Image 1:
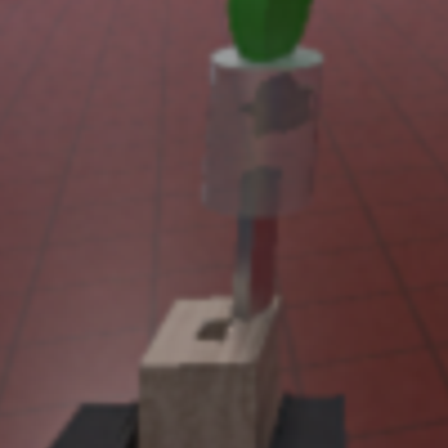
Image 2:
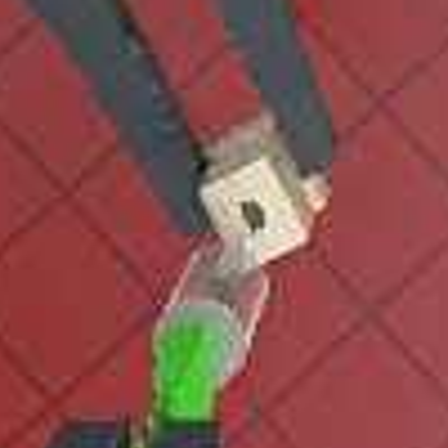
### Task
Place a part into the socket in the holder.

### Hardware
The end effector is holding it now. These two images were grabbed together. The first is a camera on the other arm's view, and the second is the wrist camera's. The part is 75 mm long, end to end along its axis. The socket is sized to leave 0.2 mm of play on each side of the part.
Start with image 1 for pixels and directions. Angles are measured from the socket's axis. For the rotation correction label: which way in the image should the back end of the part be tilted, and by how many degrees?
Left, 4°
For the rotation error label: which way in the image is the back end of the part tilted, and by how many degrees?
Right, 4°
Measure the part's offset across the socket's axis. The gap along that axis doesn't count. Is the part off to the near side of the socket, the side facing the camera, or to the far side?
far
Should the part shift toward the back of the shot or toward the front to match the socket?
Toward the front
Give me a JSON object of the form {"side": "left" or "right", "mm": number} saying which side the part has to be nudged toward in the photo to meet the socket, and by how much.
{"side": "left", "mm": 4.2}
